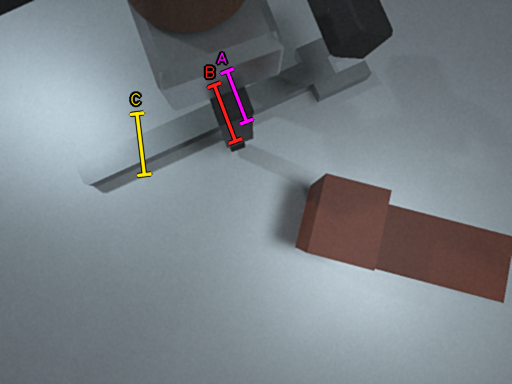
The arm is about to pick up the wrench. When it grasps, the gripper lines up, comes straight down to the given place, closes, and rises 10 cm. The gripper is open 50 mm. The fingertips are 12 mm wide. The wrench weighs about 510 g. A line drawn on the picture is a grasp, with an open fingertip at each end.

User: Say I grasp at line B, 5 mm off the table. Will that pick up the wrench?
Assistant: Yes.
